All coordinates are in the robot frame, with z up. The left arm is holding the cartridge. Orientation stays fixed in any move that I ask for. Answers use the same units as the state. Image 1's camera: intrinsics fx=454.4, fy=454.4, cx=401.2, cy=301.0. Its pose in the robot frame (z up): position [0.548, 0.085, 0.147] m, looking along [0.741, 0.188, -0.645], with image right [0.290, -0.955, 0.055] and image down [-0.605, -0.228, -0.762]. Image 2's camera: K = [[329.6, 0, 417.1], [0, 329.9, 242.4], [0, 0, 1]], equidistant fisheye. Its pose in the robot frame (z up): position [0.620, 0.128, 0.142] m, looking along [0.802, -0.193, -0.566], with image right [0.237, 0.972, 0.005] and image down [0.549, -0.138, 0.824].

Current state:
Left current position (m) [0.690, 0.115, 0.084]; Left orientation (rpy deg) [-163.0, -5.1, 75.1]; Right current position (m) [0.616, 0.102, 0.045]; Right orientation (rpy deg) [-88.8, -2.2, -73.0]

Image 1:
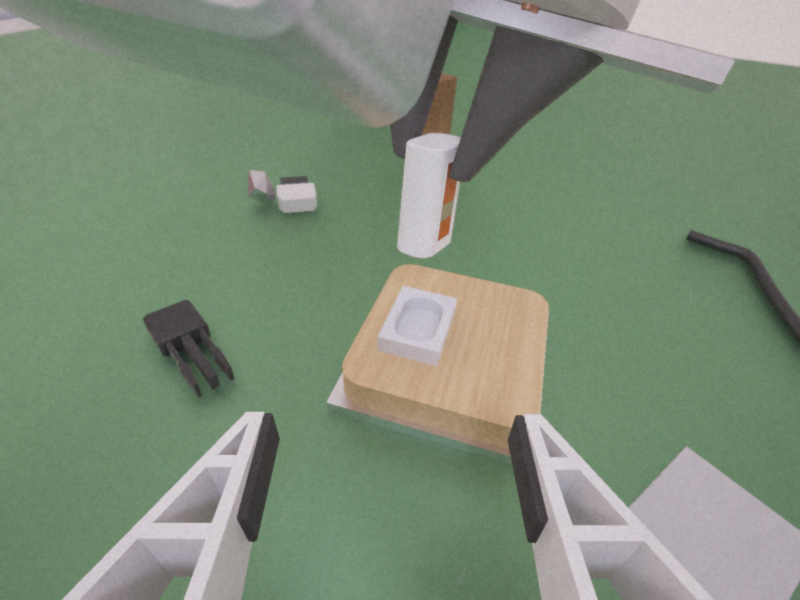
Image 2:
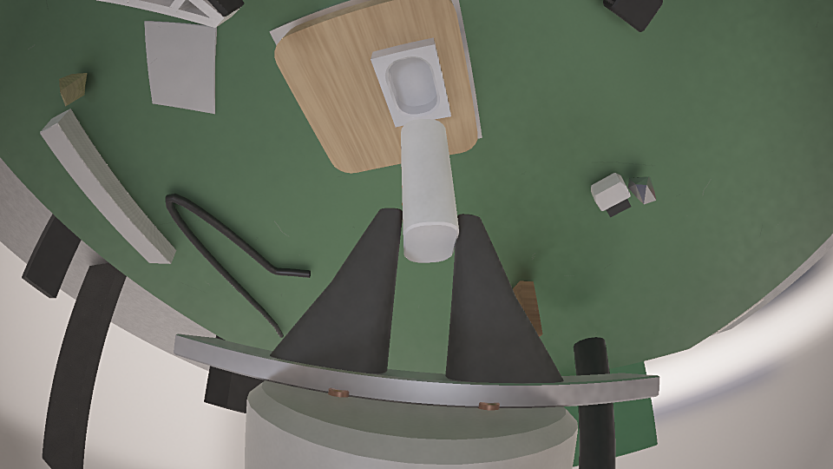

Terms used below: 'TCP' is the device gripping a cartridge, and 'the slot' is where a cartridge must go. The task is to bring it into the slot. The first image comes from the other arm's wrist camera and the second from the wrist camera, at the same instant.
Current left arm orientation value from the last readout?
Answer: [-163.0, -5.1, 75.1]
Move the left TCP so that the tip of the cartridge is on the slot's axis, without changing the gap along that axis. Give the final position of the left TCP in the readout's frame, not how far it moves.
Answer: [0.685, 0.113, 0.084]
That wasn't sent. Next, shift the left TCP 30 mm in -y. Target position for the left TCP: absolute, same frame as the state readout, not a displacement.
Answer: [0.690, 0.085, 0.084]
